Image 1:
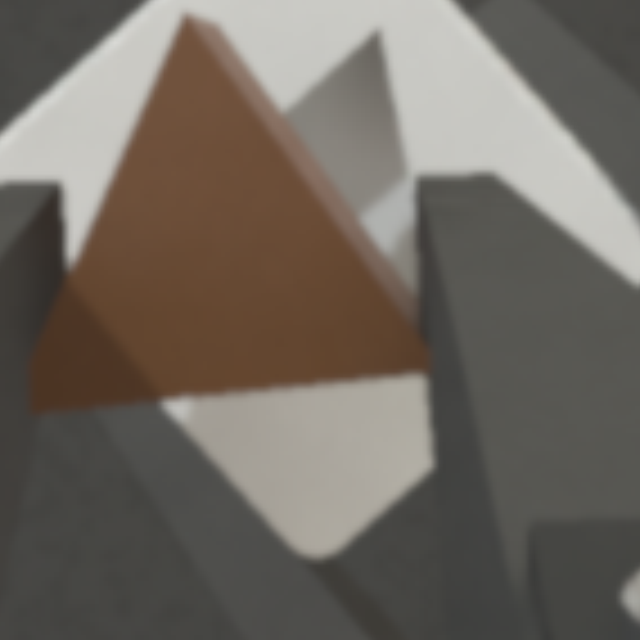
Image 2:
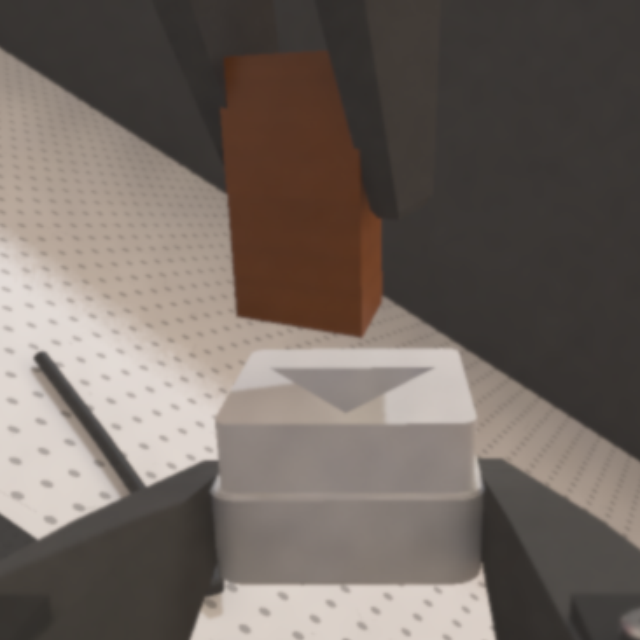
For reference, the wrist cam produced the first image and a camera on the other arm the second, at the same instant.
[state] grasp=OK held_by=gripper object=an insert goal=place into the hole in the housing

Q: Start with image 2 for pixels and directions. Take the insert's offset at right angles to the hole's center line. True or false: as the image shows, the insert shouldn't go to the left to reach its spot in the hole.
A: True
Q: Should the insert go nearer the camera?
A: Yes
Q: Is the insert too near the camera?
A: No
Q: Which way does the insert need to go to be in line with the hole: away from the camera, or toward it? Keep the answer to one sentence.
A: It needs to go toward the camera.
